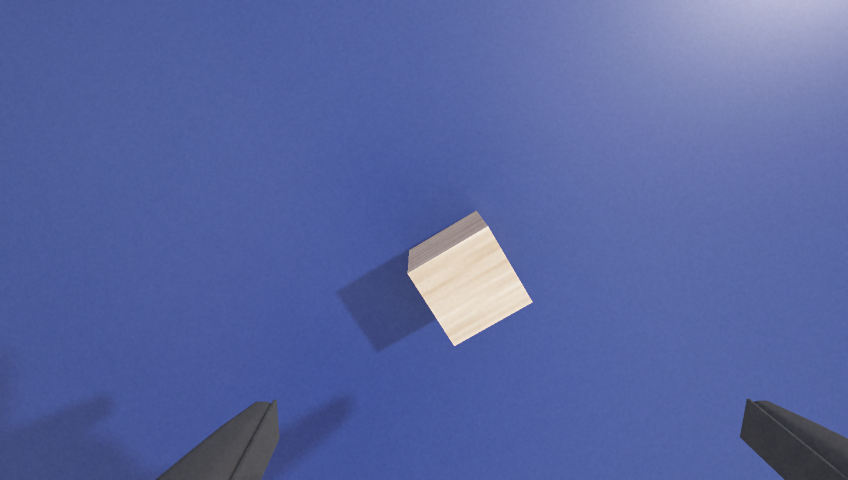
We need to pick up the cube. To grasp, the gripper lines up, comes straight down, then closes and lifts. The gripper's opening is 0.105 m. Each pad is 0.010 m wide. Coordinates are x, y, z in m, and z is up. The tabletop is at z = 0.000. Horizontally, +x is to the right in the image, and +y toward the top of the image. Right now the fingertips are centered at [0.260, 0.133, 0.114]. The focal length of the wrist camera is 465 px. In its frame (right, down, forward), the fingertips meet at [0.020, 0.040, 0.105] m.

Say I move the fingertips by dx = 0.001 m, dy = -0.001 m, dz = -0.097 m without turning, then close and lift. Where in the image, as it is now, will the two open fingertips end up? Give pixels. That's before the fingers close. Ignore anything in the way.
[346, 284] and [590, 285]

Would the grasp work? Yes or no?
Yes

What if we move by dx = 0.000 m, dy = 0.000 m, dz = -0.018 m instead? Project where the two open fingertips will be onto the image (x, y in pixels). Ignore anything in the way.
[298, 377] and [696, 377]

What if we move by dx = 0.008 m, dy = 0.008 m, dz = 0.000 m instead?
[311, 386] and [783, 386]

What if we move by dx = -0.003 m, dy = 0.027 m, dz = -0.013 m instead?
[274, 285] and [713, 286]

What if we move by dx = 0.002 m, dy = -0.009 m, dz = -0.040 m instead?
[322, 368] and [656, 368]

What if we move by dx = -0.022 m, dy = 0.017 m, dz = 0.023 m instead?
[97, 409] and [718, 407]

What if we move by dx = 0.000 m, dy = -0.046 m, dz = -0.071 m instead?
[339, 412] and [602, 411]
